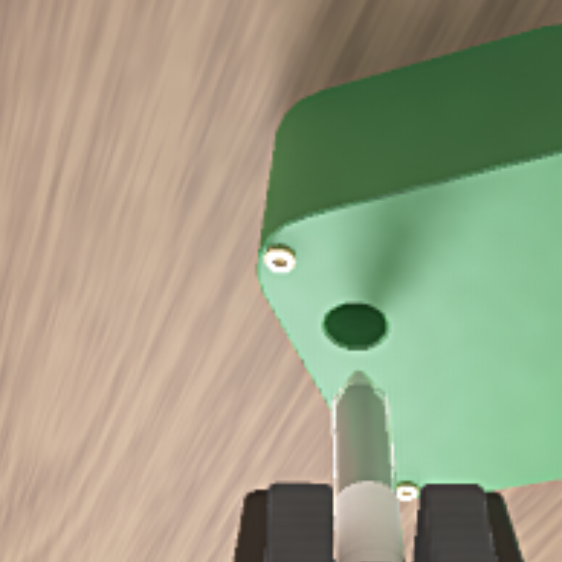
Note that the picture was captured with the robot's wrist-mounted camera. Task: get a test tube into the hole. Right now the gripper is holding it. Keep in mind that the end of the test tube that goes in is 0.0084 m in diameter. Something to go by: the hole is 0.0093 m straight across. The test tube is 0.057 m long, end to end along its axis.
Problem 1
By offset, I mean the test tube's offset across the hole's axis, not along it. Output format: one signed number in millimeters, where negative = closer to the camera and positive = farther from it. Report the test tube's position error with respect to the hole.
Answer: 3.8

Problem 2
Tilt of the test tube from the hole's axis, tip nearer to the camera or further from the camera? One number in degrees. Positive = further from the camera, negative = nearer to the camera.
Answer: 12

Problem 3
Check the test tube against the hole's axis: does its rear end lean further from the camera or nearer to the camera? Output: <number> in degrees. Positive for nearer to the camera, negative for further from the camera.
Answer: 12

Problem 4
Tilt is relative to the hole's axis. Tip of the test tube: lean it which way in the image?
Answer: Right
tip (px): (358, 375)
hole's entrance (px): (355, 327)
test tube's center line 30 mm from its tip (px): (367, 514)
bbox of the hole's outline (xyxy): [324, 304, 386, 348]
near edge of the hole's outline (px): (357, 304)
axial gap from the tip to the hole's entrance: 6.2 mm
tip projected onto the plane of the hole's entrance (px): (360, 345)
